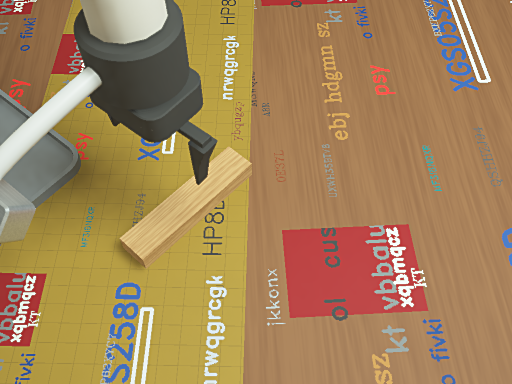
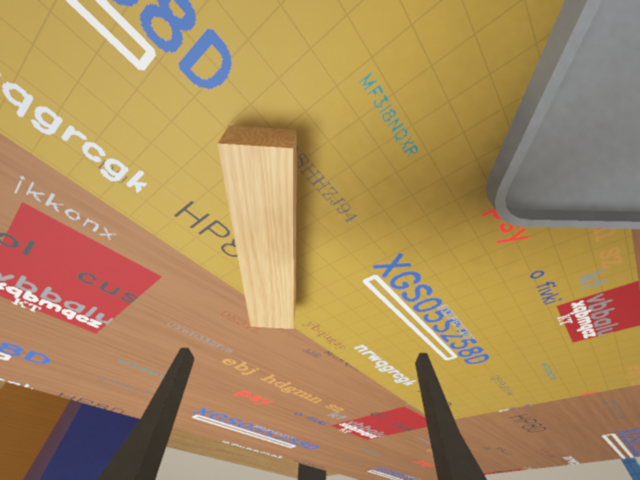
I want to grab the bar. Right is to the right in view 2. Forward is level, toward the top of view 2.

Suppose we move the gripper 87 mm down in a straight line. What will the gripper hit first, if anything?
The table
